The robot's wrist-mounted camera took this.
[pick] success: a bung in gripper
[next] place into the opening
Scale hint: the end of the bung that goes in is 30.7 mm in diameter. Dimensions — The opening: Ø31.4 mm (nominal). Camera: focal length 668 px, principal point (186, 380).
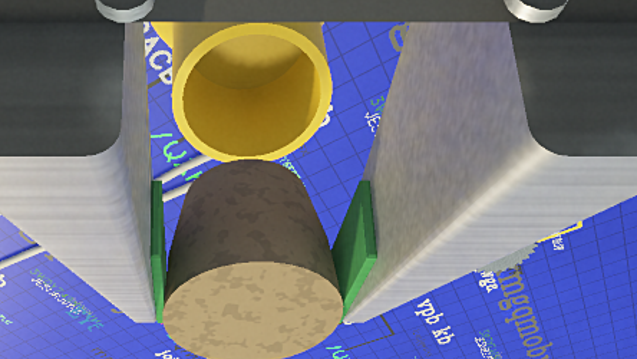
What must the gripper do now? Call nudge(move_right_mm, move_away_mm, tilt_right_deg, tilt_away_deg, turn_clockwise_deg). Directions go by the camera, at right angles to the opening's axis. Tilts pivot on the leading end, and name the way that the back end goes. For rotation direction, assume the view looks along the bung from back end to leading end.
nudge(3.0, 0.5, 0, -3, 0)

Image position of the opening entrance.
(251, 100)

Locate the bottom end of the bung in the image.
(245, 206)

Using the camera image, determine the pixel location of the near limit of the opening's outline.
(246, 35)

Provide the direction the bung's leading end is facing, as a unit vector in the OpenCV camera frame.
[0.00, -0.88, 0.48]

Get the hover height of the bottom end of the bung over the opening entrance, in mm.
33.8 mm

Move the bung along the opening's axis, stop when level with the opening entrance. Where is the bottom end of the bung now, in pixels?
(237, 100)

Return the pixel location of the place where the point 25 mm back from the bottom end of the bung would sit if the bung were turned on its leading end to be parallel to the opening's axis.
(251, 304)
